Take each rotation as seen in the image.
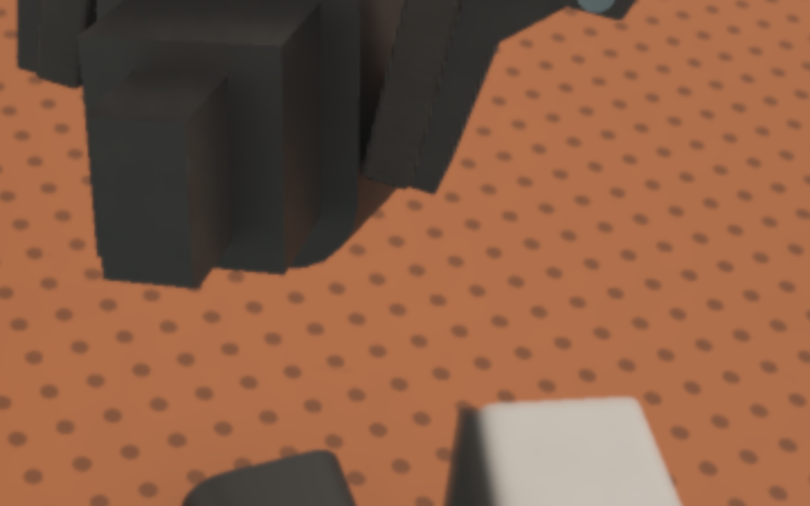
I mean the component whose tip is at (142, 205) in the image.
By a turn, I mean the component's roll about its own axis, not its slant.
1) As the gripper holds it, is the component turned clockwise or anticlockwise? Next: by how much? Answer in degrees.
13° anticlockwise
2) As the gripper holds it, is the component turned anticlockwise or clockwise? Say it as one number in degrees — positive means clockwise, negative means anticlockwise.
-13
